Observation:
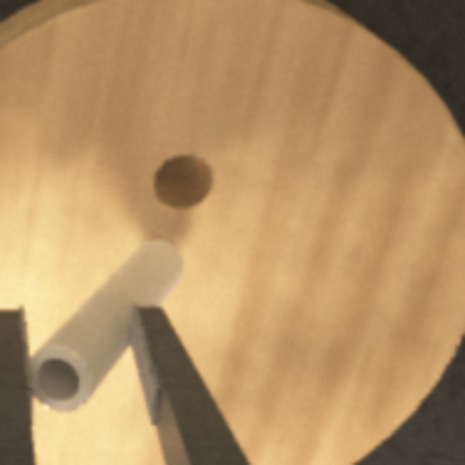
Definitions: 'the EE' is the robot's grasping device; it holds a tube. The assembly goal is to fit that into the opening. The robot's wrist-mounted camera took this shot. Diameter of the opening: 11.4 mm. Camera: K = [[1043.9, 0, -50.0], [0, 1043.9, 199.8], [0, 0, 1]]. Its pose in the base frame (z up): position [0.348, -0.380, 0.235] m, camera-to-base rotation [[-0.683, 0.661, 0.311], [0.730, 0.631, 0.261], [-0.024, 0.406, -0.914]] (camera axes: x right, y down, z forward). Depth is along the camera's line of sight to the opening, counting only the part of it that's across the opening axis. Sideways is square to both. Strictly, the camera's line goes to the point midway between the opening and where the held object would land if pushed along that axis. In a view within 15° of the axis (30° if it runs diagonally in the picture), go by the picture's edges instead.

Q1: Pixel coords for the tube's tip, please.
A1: (157, 265)

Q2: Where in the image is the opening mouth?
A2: (183, 183)

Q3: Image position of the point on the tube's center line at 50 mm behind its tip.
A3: (72, 363)

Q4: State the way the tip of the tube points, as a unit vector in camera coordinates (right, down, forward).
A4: [0.43, -0.23, 0.87]

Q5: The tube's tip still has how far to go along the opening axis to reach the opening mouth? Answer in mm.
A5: 11.8 mm

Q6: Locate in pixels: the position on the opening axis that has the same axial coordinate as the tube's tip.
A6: (195, 208)

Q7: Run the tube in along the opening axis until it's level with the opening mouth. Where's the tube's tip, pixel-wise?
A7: (148, 238)

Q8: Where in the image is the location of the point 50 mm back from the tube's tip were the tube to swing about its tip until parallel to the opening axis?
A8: (211, 424)

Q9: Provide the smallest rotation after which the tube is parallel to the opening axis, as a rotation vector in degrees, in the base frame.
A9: [-23, -10, 0]

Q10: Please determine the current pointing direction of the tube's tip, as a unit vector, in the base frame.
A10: [-0.17, 0.39, -0.90]

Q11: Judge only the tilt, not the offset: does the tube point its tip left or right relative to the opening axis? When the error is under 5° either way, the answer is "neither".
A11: right

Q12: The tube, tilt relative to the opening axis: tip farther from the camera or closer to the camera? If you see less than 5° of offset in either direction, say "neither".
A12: farther

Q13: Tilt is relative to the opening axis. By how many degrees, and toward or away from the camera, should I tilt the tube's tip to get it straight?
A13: 18 degrees, toward the camera.

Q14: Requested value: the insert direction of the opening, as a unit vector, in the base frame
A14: [0.00, 0.00, -1.00]

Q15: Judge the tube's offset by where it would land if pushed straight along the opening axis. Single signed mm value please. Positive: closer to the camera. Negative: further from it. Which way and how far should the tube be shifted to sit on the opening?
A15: 8.5
